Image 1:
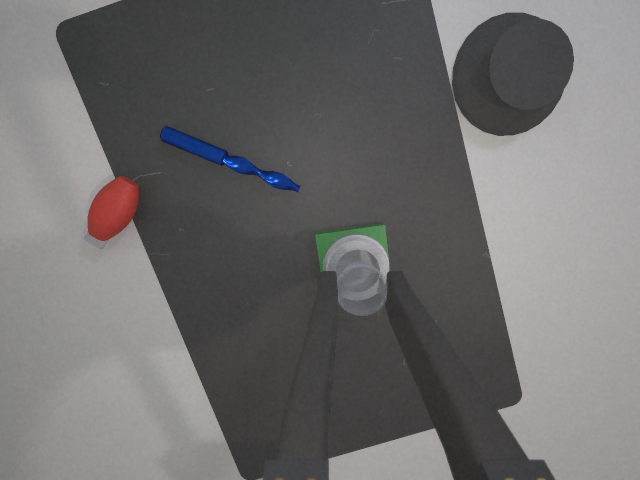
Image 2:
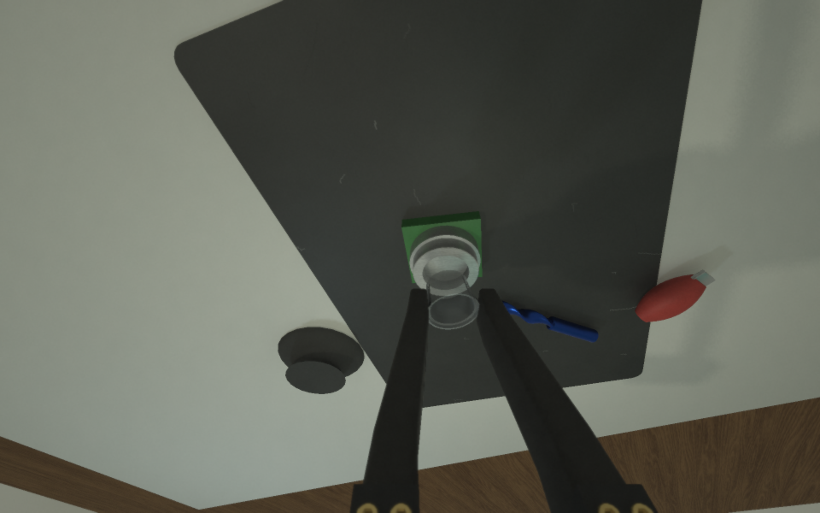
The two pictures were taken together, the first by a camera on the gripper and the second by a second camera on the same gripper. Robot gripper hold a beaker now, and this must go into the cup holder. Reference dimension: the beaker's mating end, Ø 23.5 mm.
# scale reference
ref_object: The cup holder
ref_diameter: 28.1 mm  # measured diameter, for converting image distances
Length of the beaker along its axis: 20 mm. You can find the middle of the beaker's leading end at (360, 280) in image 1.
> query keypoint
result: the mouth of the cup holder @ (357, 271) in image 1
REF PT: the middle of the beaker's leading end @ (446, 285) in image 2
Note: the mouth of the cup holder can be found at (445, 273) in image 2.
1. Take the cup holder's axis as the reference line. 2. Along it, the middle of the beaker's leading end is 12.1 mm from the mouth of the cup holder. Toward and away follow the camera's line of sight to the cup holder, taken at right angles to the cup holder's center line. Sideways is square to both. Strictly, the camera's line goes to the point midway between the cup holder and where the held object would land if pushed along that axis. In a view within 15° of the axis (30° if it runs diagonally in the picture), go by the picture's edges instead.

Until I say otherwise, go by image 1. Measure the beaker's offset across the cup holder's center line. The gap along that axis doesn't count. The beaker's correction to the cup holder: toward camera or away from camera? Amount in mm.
Toward camera, 2 mm.

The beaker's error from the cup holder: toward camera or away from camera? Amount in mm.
Away from camera, 2 mm.

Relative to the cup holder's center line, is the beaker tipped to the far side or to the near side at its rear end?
near side
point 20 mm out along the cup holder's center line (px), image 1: (361, 280)
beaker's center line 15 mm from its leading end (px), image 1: (361, 287)
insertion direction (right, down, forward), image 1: [-0.02, -0.19, 0.98]
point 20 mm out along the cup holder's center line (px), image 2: (447, 297)
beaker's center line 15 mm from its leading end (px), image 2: (451, 304)
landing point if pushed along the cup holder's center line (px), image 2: (445, 270)
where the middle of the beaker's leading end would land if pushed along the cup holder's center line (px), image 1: (358, 274)
